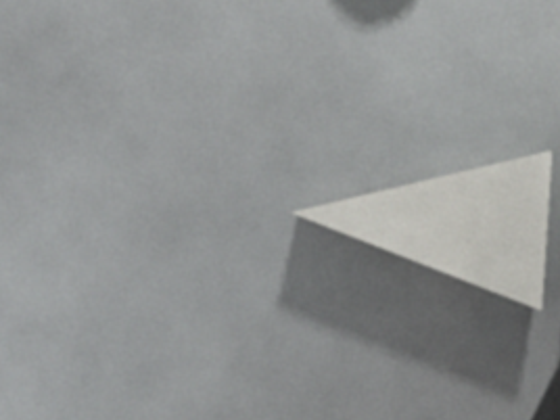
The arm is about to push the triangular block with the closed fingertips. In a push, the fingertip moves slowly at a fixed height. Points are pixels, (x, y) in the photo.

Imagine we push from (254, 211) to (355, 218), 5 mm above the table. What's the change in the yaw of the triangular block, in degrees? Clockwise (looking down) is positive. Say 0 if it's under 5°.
0
